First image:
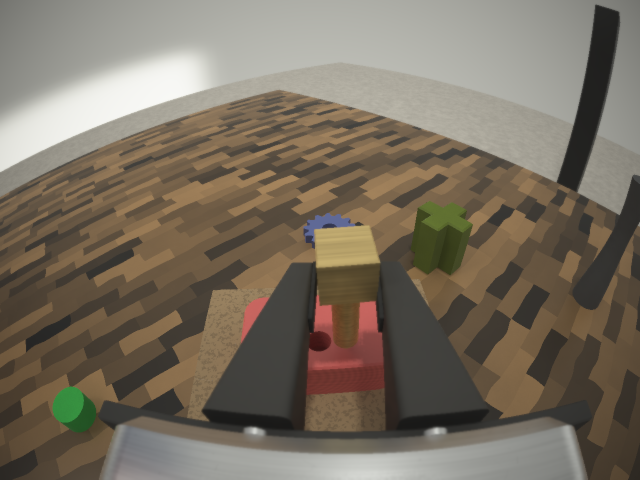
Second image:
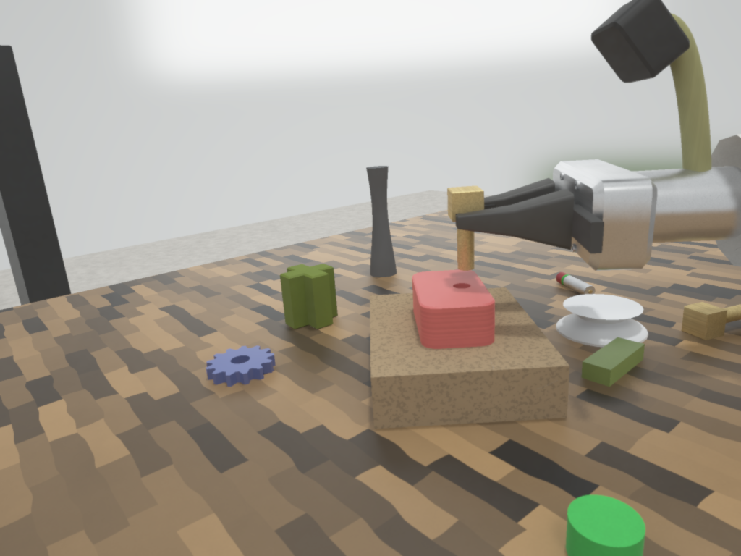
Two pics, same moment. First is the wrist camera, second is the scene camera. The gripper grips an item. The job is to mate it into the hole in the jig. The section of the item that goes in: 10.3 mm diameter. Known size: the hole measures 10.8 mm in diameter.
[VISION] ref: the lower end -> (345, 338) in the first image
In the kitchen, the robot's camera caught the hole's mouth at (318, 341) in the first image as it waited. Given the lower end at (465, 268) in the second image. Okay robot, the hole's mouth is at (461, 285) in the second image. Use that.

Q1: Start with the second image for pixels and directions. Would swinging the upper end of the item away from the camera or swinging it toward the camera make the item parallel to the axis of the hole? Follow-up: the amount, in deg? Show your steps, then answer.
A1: If it were straight, the item would be seen about 74° from end-on
It's seen about 72° from end-on
Its upper end leans 74 - 72 = 2° toward the camera, so its lower end points away from the camera
So: away, 2°

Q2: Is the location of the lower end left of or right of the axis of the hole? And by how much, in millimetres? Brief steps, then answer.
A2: Lower end at (465, 268), hole at (461, 285)
Gap along the axis ≈ 7.7 mm
Pushed straight in, it lands at (466, 280)
Its miss has a component of 4.4 px right
Scale that way ≈ 1.64 px/mm
Offset = 4.4 / 1.64 = 2.7 mm
So: right, 2.7 mm

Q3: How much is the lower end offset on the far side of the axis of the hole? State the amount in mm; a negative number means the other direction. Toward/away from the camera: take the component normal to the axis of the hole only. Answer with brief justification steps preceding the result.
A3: The second image: lower end at (465, 268), hole at (461, 285)
The first image: lower end at (345, 338), hole at (318, 341)
Let g be the gap along the axis, d the offset away from the second image's camera, and s the offset to the right in the second image
s ≈ 2.7 mm
In the second image it looks 10.9 mm out along the axis: 0.95 g + 0.31 d = 10.9
In the first image it looks 11.0 mm across the axis (right is positive): 0.99 d - 0.16 s = 11.0
Solving: g = 7.7 mm, d = 11.5 mm
So: 11.5
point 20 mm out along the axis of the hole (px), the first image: (317, 312)
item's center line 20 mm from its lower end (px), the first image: (345, 306)
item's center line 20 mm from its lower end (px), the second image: (465, 237)
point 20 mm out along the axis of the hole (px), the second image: (461, 253)
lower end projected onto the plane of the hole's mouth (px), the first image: (345, 348)
